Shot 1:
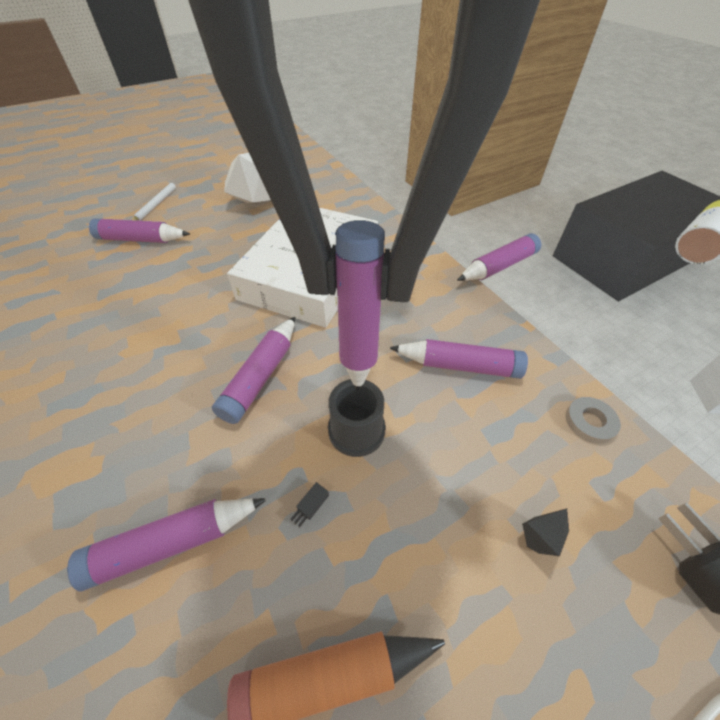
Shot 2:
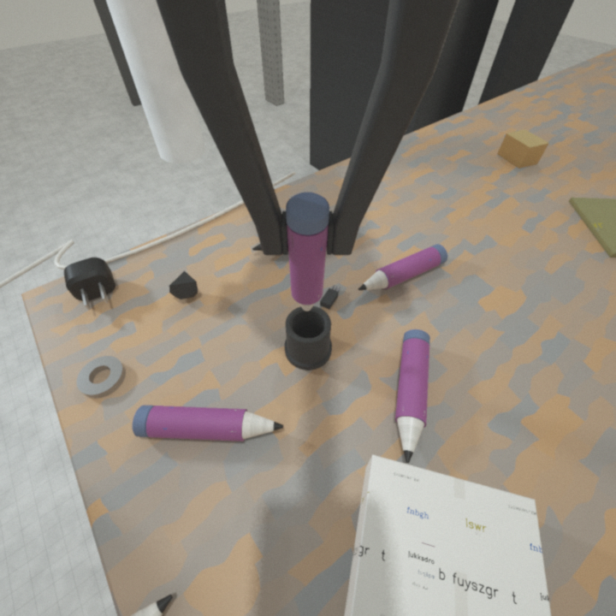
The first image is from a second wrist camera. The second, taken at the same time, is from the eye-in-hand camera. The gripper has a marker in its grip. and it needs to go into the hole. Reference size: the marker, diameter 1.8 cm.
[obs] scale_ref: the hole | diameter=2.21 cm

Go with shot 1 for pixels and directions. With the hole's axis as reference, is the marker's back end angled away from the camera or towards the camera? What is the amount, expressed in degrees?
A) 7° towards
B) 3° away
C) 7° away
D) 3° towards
C
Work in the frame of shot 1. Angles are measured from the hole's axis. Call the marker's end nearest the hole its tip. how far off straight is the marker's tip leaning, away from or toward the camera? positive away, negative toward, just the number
-7°
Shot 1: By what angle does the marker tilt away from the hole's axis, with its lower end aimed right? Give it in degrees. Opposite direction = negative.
-1
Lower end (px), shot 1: (358, 389)
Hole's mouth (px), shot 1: (356, 400)
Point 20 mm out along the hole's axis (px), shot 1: (356, 379)
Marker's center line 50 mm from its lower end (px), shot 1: (359, 311)
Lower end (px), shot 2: (306, 311)
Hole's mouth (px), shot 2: (308, 323)
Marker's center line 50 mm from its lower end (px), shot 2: (307, 261)
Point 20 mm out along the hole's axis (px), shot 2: (308, 303)
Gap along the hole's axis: 11.5 mm
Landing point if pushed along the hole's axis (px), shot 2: (306, 322)
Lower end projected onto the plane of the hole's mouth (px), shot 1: (358, 401)
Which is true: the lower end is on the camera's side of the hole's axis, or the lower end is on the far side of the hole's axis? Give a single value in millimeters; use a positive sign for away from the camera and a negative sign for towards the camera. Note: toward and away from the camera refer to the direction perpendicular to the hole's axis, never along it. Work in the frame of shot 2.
0.4
